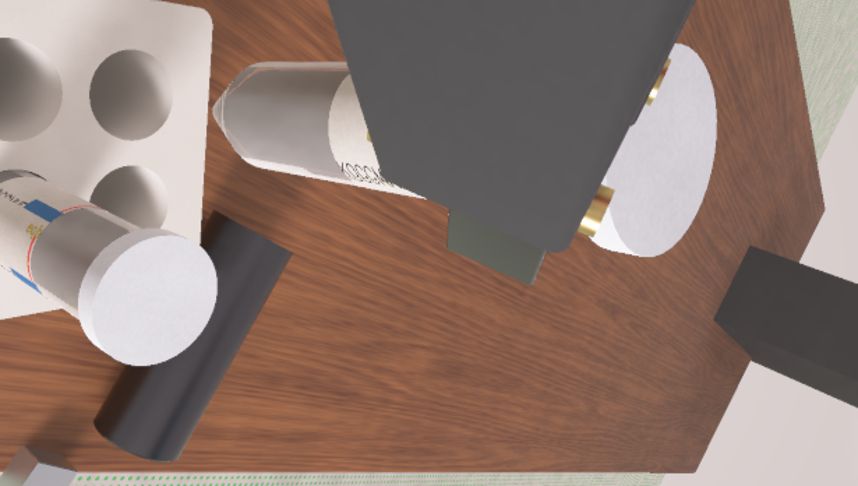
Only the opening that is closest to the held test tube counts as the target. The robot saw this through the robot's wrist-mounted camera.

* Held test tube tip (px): (223, 111)
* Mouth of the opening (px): (133, 96)
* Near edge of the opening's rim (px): (90, 83)
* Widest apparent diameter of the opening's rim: 91 px
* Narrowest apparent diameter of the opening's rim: 83 px
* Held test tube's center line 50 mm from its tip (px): (344, 123)
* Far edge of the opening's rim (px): (171, 107)
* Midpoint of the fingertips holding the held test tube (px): (540, 158)
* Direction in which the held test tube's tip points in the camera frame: [-0.69, -0.20, 0.69]
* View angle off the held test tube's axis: 28.7°
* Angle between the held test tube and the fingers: 53.8°
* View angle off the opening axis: 31.1°
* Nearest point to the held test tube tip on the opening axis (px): (220, 123)
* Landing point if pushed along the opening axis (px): (136, 85)
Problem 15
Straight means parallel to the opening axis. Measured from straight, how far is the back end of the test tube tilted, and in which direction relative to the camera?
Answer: 8.9°, toward the camera
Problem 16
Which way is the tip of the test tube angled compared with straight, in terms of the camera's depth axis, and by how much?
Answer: Away from the camera, 8.9°
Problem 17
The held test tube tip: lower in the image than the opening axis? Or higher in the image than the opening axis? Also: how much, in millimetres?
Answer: Higher, 3 mm
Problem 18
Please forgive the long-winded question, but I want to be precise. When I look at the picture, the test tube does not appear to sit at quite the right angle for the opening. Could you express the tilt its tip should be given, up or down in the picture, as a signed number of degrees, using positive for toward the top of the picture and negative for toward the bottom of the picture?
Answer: +5.6°
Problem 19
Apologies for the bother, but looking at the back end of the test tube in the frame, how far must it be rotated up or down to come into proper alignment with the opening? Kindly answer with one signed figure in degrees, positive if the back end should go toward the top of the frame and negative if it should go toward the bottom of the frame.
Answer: -5.6°
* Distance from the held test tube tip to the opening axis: 3 mm
